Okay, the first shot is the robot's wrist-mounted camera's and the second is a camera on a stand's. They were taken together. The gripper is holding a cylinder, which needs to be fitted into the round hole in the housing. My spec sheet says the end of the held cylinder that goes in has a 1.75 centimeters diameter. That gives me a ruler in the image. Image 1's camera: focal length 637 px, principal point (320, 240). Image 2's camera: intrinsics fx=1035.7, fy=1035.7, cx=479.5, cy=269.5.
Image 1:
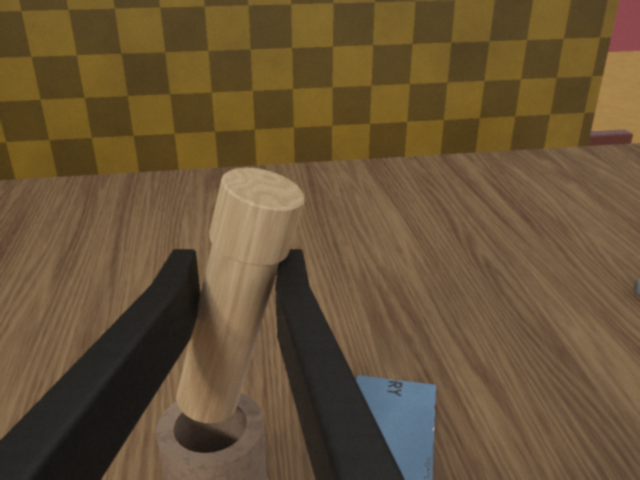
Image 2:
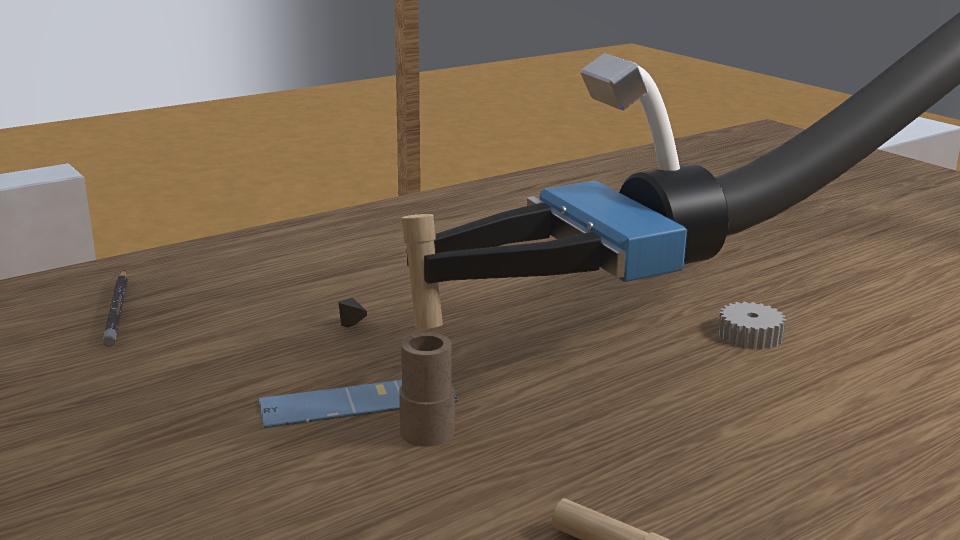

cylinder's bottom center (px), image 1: (207, 399)
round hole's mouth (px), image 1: (210, 425)
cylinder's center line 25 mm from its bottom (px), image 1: (224, 333)
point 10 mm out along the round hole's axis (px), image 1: (207, 399)
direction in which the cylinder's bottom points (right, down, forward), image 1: [-0.28, 0.83, 0.48]
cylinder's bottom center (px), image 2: (429, 325)
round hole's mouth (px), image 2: (426, 343)
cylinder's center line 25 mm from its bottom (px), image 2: (424, 286)
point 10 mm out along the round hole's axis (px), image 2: (426, 329)
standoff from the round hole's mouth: 12.0 mm
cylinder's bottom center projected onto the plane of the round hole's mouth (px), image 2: (429, 342)
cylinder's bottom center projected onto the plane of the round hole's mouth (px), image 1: (210, 430)
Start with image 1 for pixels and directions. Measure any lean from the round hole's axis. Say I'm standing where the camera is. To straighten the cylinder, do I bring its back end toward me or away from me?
Away
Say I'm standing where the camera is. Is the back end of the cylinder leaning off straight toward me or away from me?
Toward
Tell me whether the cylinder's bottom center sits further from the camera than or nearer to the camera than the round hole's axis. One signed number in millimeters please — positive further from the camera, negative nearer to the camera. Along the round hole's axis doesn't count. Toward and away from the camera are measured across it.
-2.1
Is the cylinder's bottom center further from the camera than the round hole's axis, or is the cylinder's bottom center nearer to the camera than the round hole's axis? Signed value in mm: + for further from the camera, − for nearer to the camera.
-2.1
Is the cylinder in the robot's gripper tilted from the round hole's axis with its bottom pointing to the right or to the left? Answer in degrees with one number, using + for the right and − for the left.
-15
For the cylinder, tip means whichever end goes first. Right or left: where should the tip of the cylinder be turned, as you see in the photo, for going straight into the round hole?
right
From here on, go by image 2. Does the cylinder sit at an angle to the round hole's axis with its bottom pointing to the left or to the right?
right
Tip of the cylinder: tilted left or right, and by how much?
Right by 6°
